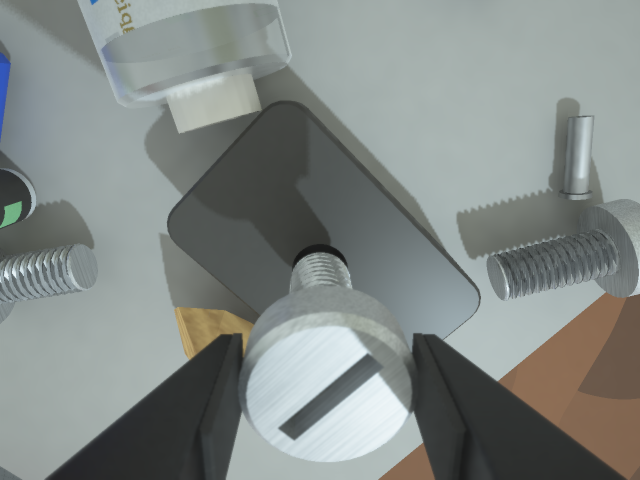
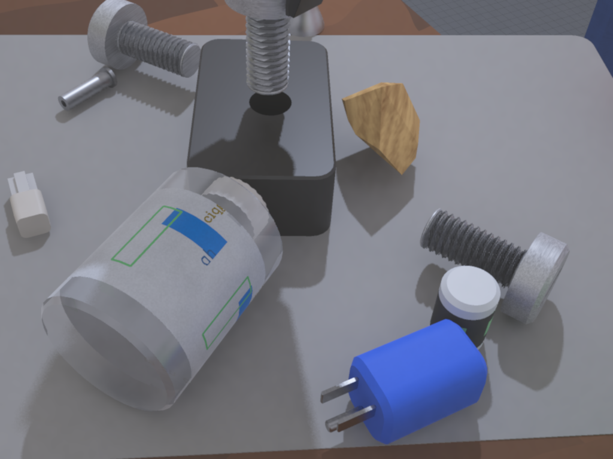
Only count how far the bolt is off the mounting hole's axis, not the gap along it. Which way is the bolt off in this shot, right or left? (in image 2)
It's off to the left.
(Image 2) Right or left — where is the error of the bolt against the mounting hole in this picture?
Left
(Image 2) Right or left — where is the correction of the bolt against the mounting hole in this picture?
Right
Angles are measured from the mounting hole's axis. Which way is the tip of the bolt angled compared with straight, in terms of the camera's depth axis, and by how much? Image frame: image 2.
Toward the camera, 2°
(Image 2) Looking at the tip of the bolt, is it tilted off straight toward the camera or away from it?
Toward
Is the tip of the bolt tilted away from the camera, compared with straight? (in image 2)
No
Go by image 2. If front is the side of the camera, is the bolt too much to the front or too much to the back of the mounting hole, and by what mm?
Too much to the front, 1.4 mm.
